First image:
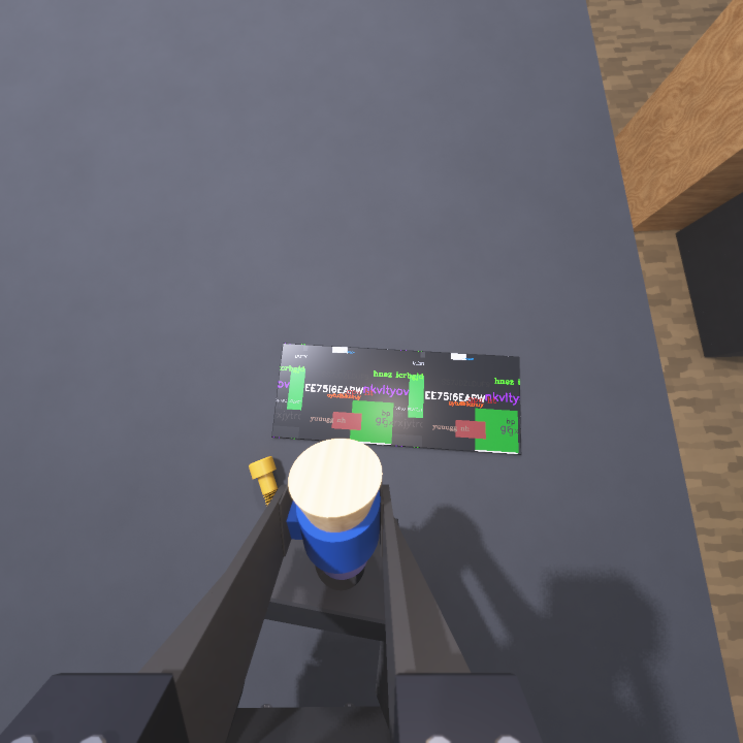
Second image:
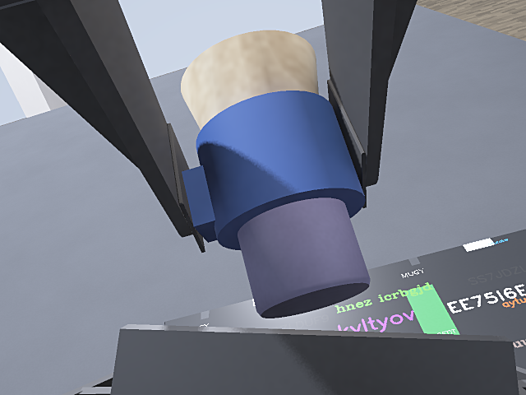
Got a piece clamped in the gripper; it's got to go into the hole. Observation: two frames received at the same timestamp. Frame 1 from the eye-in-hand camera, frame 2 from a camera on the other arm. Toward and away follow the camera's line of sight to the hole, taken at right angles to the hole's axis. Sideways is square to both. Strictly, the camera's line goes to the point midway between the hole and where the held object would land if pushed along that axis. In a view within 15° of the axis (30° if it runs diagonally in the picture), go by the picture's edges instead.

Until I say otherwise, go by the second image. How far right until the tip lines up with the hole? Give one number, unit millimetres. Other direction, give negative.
0.3
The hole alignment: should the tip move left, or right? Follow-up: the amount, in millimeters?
0.3 mm right
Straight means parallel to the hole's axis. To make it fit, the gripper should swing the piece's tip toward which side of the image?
Left
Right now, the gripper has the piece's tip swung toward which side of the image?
Right
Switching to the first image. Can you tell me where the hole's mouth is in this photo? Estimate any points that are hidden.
(340, 559)
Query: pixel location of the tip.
(344, 550)
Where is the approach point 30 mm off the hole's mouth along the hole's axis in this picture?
(361, 516)
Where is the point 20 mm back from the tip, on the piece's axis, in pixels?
(341, 521)
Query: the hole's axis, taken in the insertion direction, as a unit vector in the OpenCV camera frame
[-0.30, 0.83, 0.47]
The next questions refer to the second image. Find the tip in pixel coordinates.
(315, 301)
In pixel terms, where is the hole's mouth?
(316, 344)
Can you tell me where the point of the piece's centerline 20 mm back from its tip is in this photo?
(283, 195)
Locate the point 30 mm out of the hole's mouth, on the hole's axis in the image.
(318, 177)
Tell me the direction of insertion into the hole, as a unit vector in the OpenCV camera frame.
[-0.05, 0.93, -0.37]
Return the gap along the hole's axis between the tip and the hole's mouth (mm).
7.0
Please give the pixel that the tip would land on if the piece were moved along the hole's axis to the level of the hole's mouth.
(314, 343)
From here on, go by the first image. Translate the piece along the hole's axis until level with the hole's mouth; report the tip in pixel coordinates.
(339, 559)
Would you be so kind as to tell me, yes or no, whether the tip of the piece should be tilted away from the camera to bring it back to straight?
No
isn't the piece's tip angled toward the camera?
no
